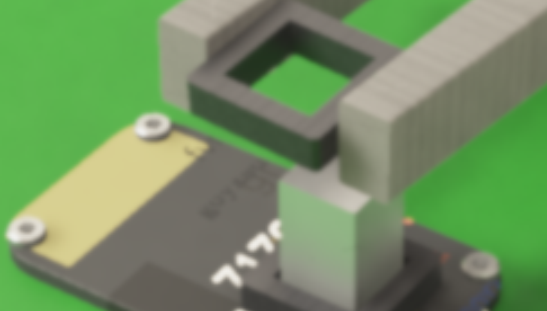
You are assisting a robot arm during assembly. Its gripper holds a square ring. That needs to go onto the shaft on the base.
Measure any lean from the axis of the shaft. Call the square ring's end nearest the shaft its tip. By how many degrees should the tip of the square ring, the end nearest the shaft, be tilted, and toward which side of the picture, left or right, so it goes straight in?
2° to the left
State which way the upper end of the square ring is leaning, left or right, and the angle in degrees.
Left, 2 degrees
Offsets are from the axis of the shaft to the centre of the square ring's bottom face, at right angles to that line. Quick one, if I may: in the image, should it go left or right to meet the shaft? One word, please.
right
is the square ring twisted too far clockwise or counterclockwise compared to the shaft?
clockwise
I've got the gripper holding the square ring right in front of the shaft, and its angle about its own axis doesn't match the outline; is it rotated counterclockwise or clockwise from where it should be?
It's rotated 3° clockwise from where it should be.
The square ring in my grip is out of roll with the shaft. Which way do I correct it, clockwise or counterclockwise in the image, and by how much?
Counterclockwise, by 3°.
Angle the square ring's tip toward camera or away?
toward
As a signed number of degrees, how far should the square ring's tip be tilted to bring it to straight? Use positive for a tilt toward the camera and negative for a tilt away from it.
+3°
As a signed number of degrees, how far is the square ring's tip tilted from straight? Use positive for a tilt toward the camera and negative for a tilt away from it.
-3°
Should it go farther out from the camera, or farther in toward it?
Farther out from the camera, 8 mm.
